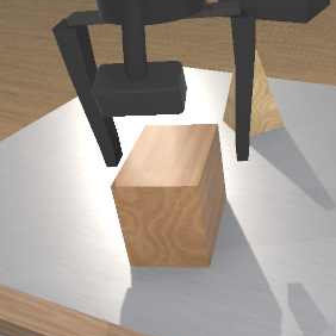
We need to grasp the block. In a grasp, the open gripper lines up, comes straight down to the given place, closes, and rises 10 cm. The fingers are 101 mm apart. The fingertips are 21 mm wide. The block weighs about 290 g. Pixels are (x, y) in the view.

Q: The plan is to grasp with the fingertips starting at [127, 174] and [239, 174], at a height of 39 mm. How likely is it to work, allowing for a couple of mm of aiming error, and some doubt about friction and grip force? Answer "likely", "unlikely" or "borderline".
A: likely
